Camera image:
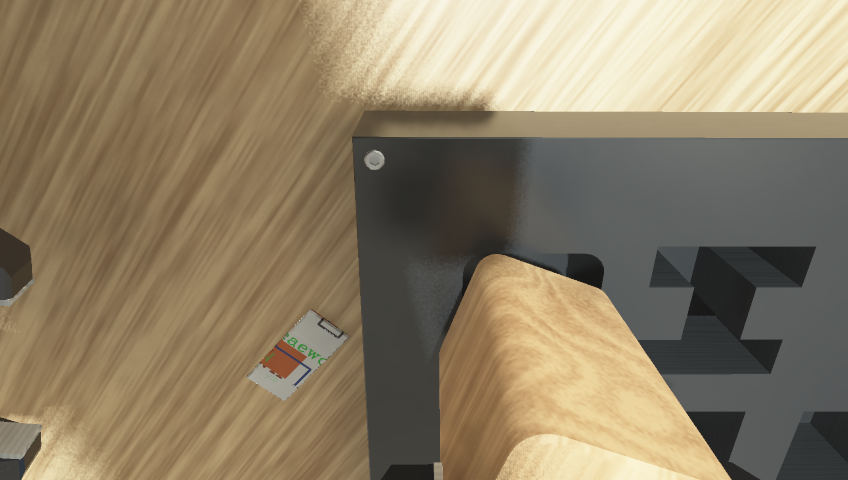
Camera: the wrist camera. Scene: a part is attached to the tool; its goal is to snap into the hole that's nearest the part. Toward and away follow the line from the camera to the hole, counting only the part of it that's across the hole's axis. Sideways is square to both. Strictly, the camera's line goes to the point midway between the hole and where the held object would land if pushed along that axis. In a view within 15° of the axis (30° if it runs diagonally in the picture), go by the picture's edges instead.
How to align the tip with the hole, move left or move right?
right

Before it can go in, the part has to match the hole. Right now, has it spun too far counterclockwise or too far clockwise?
clockwise

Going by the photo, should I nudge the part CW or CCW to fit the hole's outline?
Nudge it 19.6° CCW.

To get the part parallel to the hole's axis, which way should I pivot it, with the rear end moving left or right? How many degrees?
0.7° right

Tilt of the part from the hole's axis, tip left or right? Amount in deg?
0.7° right
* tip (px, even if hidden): (521, 328)
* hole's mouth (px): (529, 314)
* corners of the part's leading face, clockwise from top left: (486, 251), (609, 294), (552, 397), (438, 360)
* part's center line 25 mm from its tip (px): (538, 384)
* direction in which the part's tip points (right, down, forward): [0.02, -0.35, 0.93]
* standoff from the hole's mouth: 6.7 mm
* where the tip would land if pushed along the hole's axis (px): (517, 315)
